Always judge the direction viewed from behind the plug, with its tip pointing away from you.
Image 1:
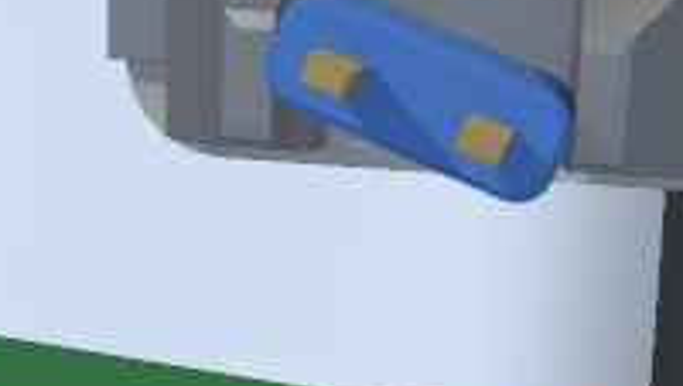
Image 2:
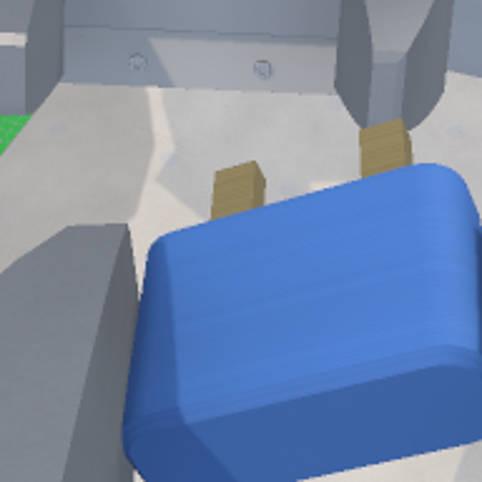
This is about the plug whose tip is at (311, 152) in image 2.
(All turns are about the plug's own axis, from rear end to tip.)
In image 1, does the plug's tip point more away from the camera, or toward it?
Toward

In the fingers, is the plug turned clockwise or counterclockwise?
Counterclockwise
